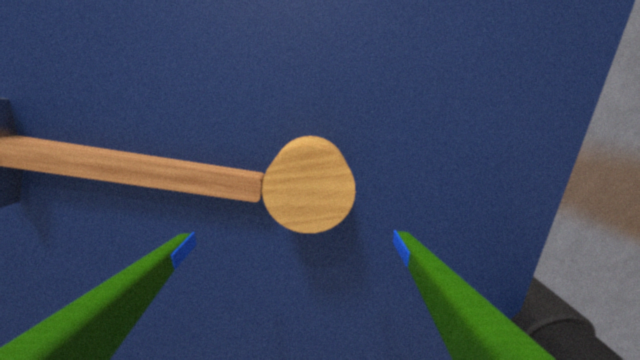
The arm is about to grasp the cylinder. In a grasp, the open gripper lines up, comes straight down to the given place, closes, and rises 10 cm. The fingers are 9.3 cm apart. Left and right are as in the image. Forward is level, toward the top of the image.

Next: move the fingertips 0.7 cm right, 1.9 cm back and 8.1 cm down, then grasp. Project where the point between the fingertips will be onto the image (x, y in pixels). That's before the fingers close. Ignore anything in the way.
(312, 203)

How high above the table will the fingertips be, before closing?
2.7 cm

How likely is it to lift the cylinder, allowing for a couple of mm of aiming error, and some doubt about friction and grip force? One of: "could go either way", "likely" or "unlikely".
could go either way
